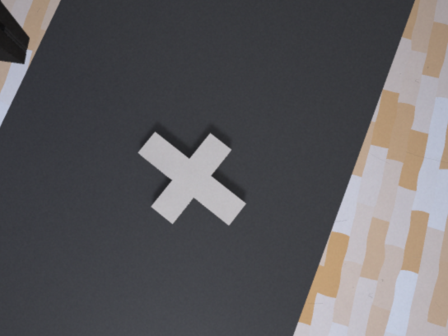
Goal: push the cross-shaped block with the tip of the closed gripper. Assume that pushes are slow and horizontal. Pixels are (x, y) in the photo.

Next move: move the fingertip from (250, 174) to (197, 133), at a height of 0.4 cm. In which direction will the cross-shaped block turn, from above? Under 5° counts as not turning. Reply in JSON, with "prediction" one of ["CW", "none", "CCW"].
{"prediction": "CCW"}

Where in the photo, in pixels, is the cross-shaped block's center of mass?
(191, 178)
